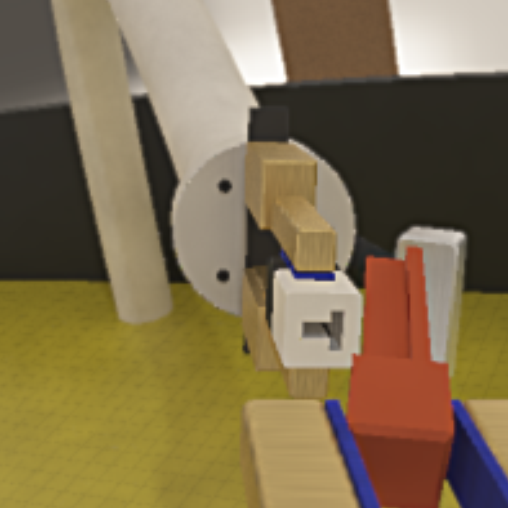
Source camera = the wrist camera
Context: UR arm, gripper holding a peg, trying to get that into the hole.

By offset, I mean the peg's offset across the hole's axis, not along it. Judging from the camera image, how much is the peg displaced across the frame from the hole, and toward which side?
2 mm toward the right

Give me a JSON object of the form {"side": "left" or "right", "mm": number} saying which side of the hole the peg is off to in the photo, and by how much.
{"side": "right", "mm": 2}

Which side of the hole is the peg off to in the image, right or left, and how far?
Right, 2 mm

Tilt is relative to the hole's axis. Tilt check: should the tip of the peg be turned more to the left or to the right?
left

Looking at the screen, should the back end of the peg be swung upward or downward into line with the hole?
upward

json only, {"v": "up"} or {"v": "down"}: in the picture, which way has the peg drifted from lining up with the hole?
{"v": "up"}

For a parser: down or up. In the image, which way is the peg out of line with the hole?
up

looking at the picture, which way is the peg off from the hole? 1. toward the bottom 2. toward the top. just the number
2
